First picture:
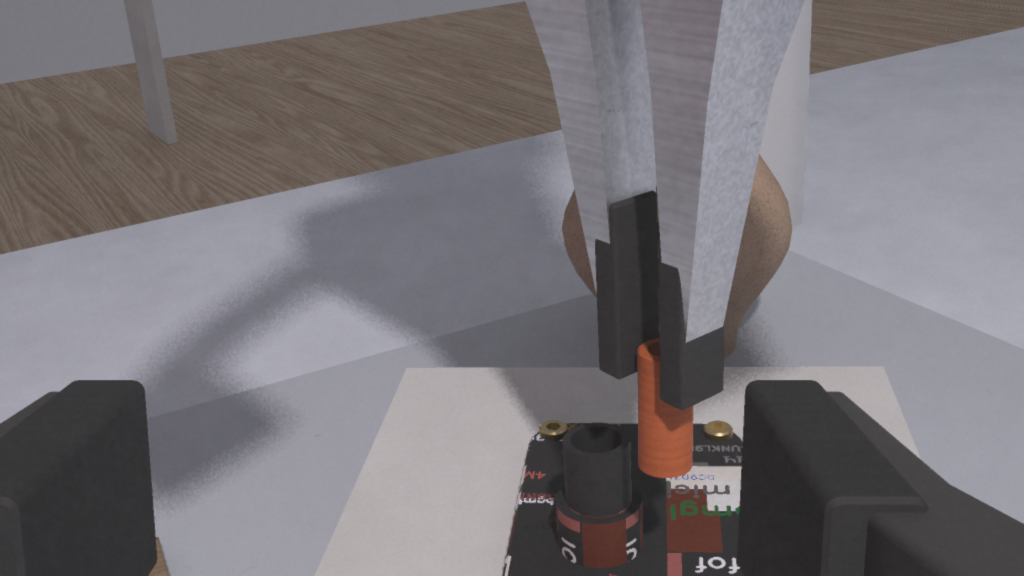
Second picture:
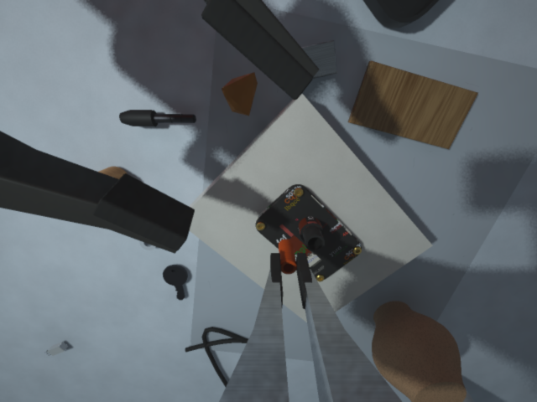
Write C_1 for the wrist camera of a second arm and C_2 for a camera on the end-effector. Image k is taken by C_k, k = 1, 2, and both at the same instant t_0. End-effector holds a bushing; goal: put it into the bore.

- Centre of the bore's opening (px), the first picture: (596, 439)
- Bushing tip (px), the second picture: (285, 245)
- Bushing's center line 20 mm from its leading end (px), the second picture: (288, 265)
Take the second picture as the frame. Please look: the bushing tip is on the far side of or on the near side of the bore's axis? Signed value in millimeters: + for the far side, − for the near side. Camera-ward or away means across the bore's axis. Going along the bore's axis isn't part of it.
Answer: -6
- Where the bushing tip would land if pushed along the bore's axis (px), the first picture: (665, 483)
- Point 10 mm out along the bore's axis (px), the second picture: (318, 252)
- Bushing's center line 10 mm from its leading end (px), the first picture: (665, 412)
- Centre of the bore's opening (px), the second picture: (315, 243)
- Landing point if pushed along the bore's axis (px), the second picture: (285, 241)
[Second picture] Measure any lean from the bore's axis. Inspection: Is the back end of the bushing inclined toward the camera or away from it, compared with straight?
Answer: The back end is inclined 1.7° away from the camera.
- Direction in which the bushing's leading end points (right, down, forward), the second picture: [-0.02, -0.40, 0.92]
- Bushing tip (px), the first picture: (665, 463)
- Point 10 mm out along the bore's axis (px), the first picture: (594, 392)
